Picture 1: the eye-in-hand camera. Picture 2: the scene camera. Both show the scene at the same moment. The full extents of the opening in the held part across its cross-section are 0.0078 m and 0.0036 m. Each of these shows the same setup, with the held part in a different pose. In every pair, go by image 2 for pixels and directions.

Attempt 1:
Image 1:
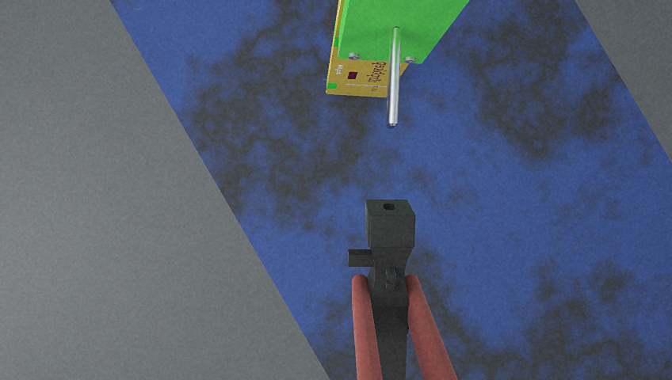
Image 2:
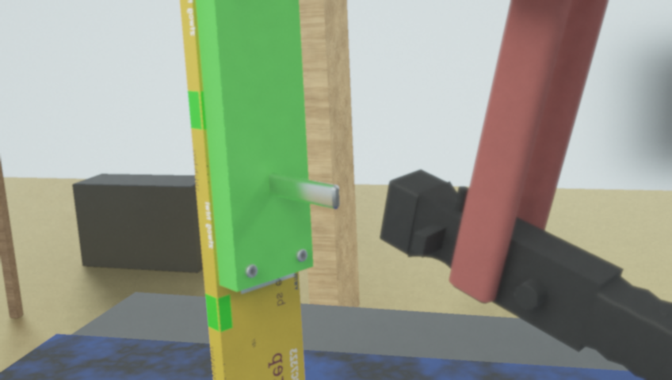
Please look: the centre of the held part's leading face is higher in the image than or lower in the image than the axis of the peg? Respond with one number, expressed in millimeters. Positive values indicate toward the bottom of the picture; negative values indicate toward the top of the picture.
-1.7
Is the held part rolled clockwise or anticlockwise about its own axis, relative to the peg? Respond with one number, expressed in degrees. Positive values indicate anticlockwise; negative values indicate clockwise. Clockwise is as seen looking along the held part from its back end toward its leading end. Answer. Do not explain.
+3.0
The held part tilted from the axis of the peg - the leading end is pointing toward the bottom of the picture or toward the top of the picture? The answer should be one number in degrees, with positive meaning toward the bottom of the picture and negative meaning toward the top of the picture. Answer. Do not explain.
-14.2
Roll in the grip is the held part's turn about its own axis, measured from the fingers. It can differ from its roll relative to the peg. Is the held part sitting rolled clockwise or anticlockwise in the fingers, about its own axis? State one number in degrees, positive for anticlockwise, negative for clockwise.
0.0
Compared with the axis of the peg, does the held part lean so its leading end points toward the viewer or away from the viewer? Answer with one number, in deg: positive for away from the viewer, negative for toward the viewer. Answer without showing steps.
-9.0

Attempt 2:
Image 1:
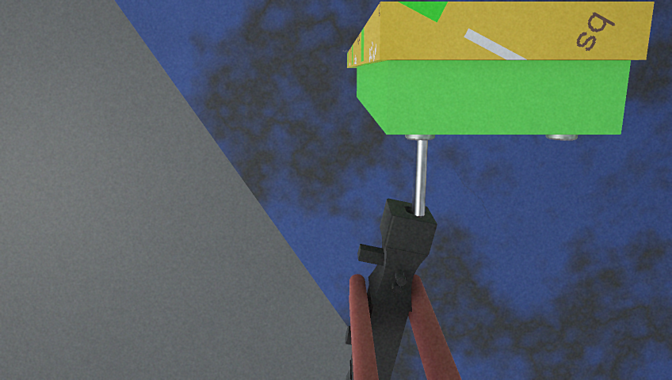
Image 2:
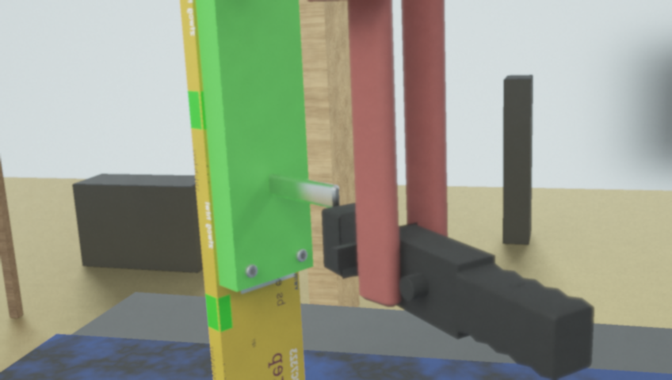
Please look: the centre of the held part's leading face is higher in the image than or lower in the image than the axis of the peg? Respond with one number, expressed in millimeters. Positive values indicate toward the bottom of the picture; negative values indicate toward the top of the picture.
+10.1
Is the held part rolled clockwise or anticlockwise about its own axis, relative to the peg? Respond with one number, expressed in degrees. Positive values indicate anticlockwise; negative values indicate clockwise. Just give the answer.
+0.4
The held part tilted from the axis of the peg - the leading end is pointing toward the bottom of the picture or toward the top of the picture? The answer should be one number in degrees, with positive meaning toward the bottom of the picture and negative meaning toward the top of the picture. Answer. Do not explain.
-5.7
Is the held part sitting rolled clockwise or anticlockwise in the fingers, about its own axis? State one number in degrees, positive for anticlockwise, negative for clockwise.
+0.5
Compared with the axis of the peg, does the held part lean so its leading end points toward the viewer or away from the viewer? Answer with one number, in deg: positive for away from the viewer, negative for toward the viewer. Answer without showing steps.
+10.6

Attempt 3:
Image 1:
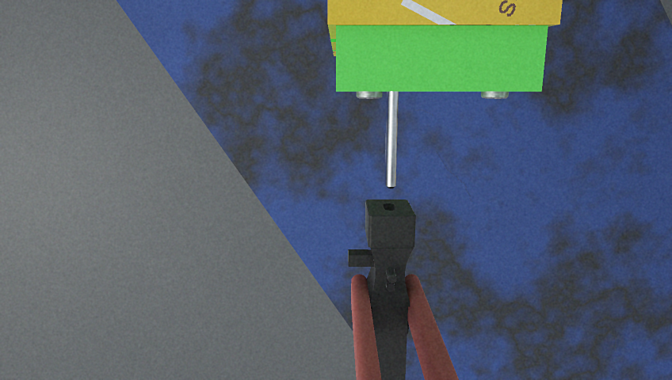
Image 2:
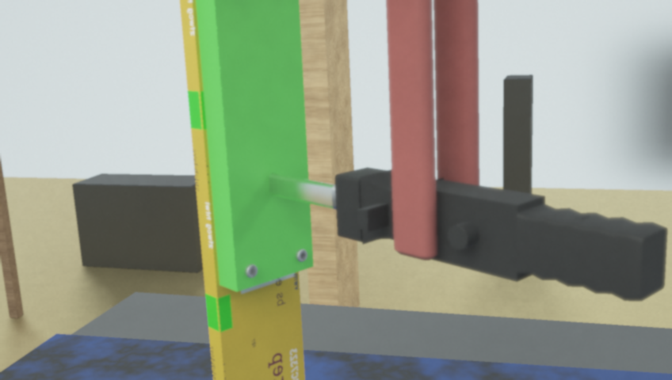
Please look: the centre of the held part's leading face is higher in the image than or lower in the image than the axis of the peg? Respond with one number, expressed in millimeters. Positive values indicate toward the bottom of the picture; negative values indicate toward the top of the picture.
+0.2
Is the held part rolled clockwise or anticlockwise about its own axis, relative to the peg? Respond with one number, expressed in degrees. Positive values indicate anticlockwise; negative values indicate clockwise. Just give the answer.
0.0
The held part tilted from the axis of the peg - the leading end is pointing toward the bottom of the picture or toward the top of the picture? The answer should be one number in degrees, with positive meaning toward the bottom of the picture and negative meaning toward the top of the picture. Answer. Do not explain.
0.0
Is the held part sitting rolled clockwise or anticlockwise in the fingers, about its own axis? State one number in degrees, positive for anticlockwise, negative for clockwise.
0.0
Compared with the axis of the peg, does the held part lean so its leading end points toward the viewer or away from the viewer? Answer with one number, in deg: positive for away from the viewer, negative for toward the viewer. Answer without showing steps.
+0.1
